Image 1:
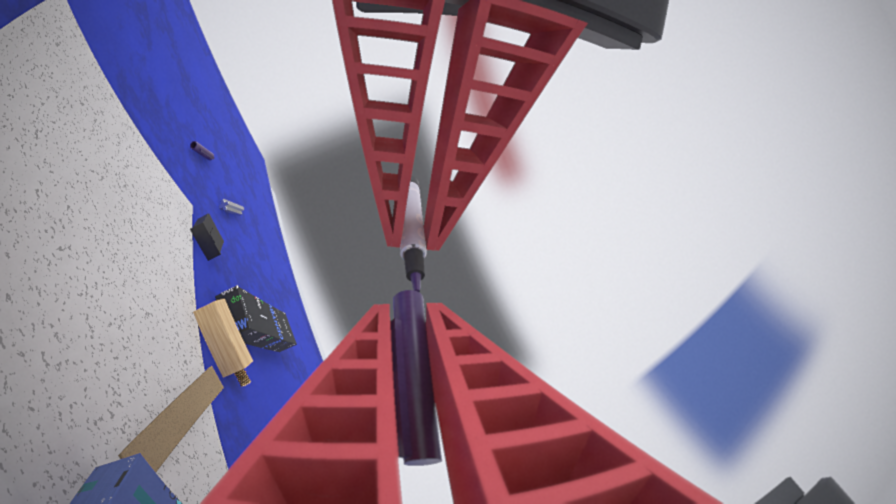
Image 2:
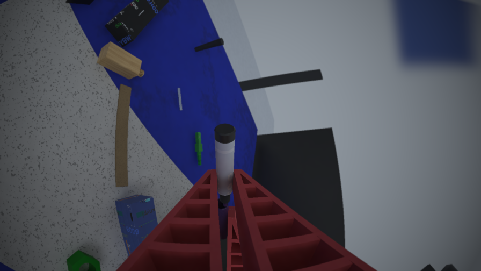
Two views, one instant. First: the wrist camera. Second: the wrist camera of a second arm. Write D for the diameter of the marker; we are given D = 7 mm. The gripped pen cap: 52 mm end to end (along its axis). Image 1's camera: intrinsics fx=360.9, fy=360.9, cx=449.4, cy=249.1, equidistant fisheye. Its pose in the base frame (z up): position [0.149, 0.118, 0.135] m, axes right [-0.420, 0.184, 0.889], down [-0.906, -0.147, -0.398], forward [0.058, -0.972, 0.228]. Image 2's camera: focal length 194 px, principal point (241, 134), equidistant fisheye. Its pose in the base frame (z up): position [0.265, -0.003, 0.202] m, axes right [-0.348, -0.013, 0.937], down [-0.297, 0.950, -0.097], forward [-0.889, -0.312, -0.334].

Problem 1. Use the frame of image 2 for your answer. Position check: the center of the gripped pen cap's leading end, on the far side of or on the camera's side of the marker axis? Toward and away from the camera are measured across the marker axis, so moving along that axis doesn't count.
far side
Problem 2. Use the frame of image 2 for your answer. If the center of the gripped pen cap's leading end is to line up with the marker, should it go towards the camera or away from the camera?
towards
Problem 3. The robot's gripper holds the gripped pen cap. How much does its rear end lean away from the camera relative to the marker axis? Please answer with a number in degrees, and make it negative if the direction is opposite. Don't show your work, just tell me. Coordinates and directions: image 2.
1
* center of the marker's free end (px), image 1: (416, 291)
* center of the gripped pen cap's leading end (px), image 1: (407, 298)
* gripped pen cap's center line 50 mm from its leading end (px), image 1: (422, 456)
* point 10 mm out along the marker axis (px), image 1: (419, 317)
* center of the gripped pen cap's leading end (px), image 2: (220, 203)
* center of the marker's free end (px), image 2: (225, 205)
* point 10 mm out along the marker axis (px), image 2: (225, 213)
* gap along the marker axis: 1.3 mm
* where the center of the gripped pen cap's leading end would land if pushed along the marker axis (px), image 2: (220, 202)
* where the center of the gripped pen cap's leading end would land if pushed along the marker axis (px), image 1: (407, 295)
